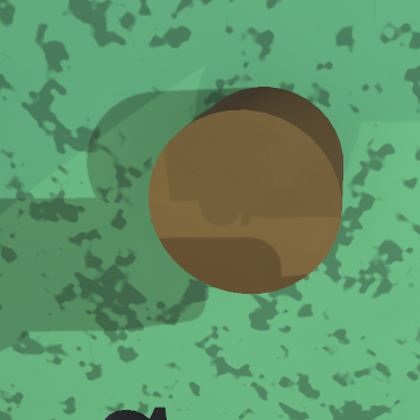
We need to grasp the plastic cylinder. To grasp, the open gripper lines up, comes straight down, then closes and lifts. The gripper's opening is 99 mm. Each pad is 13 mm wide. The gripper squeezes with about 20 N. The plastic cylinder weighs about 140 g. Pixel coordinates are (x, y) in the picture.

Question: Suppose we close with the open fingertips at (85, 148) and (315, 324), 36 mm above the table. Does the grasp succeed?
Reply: No
